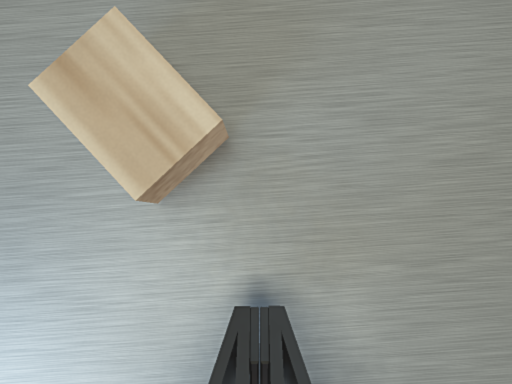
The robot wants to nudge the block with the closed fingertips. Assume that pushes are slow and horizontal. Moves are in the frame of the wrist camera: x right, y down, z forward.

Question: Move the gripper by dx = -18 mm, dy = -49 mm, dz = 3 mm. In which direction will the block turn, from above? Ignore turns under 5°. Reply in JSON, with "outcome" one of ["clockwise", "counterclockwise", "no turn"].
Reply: {"outcome": "counterclockwise"}

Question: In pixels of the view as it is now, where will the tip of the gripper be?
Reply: (193, 134)

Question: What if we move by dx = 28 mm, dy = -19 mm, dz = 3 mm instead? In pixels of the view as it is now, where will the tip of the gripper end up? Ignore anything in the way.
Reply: (364, 247)

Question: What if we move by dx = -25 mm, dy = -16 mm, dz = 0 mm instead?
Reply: (161, 262)
